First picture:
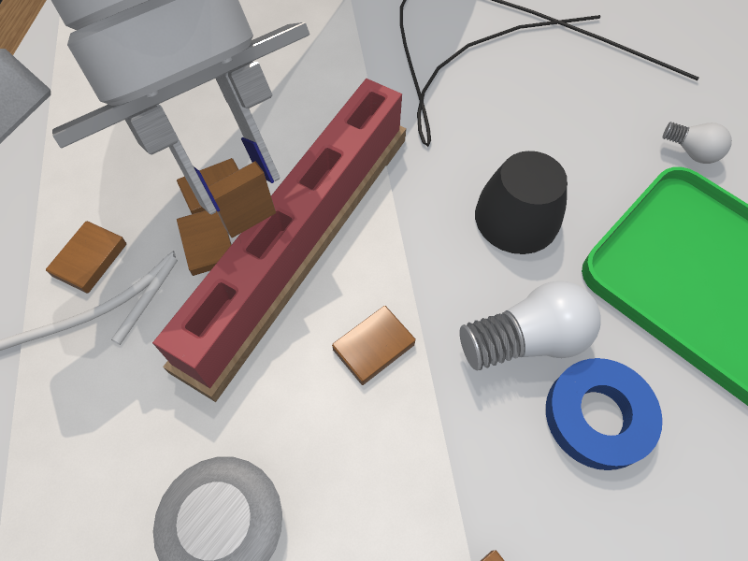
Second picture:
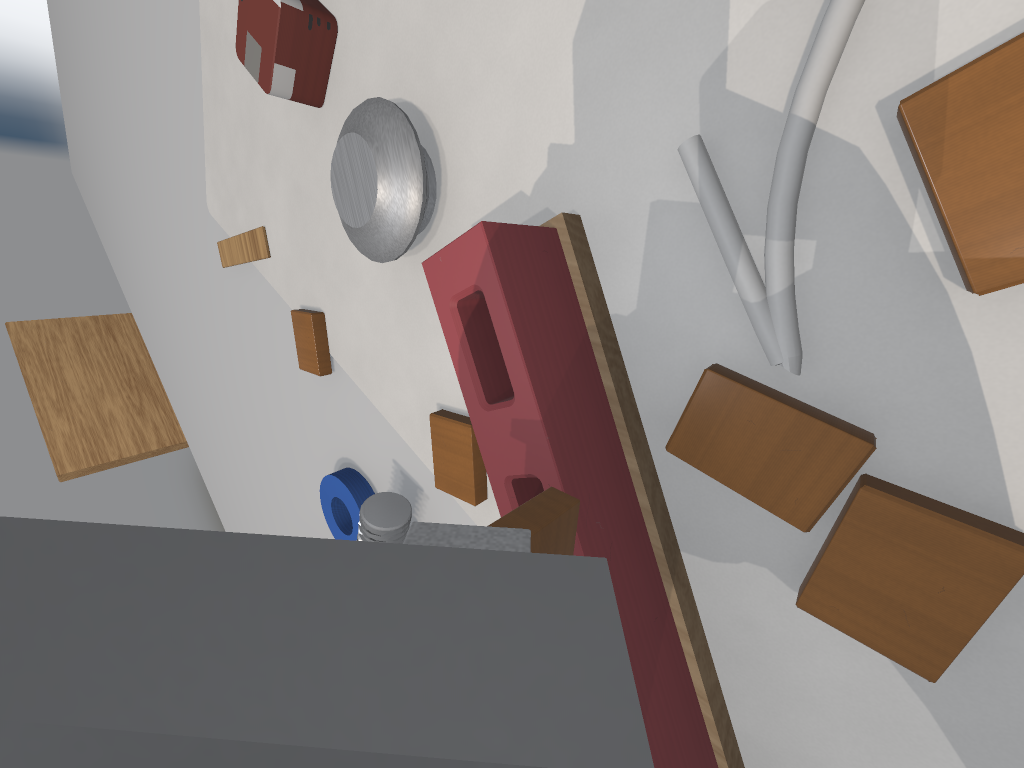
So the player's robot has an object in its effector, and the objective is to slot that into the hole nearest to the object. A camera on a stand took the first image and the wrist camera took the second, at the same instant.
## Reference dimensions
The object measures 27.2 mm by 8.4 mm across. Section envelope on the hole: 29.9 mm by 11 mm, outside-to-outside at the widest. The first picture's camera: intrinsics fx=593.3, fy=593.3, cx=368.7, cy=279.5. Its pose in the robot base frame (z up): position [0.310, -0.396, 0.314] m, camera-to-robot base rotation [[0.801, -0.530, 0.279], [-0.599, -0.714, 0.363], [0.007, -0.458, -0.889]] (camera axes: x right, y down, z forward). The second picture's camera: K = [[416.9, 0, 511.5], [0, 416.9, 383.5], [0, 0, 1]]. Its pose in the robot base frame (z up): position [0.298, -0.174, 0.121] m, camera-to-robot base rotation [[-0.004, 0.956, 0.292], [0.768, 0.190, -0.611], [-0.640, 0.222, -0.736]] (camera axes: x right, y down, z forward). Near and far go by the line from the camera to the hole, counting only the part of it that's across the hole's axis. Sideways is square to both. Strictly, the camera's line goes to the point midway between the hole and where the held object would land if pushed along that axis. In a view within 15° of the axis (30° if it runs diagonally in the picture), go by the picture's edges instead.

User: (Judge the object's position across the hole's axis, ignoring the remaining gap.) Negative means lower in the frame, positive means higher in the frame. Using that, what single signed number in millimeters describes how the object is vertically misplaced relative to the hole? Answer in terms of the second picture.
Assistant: -5.2 mm
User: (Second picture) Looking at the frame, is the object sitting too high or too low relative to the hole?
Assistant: Too low
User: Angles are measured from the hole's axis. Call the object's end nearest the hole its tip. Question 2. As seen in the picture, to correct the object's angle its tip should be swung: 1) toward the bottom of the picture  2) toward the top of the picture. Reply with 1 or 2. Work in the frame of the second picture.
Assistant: 2
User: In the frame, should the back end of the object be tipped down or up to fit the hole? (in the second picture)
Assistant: down
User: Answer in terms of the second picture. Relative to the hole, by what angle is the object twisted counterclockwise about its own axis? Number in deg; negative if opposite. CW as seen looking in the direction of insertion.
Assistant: -25.4
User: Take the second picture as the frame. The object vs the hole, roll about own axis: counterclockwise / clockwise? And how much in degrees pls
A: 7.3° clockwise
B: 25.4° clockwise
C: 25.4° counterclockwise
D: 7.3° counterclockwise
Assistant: B
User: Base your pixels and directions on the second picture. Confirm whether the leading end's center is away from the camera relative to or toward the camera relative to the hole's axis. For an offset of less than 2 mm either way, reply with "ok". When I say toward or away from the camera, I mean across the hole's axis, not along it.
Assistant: Toward
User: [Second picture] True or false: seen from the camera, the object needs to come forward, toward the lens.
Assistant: False
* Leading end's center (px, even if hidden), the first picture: [250, 220]
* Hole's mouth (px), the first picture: [268, 232]
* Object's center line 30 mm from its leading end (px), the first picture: [238, 189]
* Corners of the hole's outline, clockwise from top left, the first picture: [276, 208], [292, 217], [261, 258], [244, 249]
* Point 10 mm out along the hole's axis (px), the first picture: [266, 222]
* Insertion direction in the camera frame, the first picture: [-0.01, 0.46, 0.89]
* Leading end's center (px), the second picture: [561, 540]
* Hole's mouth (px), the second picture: [537, 532]
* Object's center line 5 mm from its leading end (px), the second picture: [549, 550]
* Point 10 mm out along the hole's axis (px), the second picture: [513, 551]
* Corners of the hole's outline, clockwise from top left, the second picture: [506, 480], [536, 479], [569, 587], [538, 582]
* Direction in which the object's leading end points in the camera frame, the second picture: [0.65, -0.18, 0.74]
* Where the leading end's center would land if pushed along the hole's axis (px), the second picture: [569, 533]
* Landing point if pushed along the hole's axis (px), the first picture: [251, 224]
